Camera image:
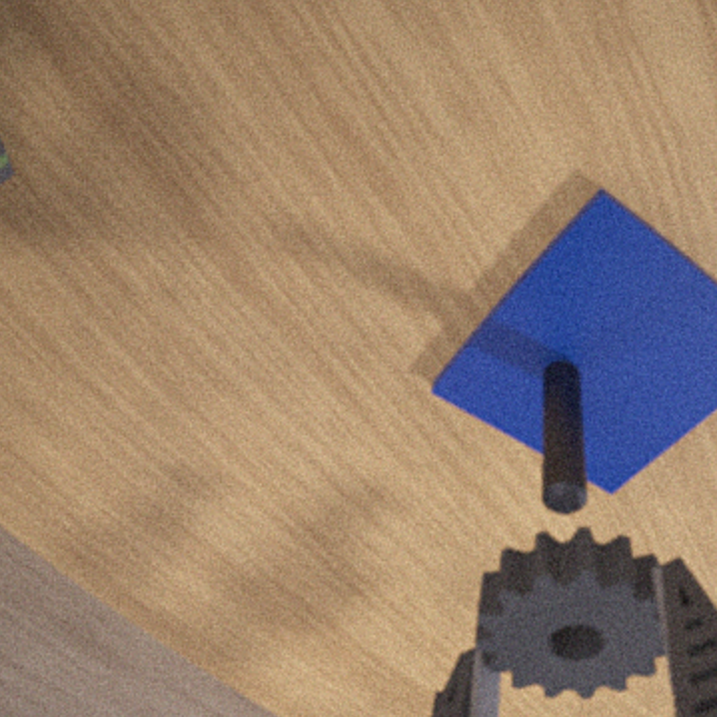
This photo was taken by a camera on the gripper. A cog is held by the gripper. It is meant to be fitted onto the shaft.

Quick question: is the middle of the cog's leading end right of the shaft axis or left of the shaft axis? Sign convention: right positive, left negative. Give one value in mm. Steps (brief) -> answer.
Leading end at (574, 598), shaft at (564, 504)
Gap along the axis ≈ 26.6 mm
Pushed straight on, it lands at (571, 511)
Its miss has a component of 6.5 px right
Scale that way ≈ 4.06 px/mm
Offset = 6.5 / 4.06 = 1.6 mm
So: 1.6
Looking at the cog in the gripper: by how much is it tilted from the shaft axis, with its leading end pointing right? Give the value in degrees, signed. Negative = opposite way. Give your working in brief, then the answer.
Leading end at (574, 598)
10 mm back along its center line: (576, 633)
If it were straight, that would be at (575, 636)
The difference has a component of 0.3 px right
At about 4.68 px/mm, that's 0.3 / 4.68 = 0.1 mm
Its tail end leans asin(0.1 / 10) = 1° that way, so its leading end points left
So: -1
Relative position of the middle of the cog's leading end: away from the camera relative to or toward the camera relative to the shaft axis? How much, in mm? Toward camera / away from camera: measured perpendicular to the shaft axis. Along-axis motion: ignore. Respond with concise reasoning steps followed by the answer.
Leading end at (574, 598), shaft at (564, 504)
Gap along the axis ≈ 26.6 mm
Pushed straight on, it lands at (571, 511)
Its miss has a component of 6.8 px away from the camera
Scale that way ≈ 2.78 px/mm
Offset = 6.8 / 2.78 = 2.4 mm
So: 2.4 mm away
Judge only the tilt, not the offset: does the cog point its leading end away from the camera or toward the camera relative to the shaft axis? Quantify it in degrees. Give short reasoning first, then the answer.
If it were straight, the cog would be seen about 55° from end-on
It's seen about 48° from end-on
Its tail end leans 55 - 48 = 7° toward the camera, so its leading end points away from the camera
So: 7° away
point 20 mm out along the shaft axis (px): (566, 568)
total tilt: 7°
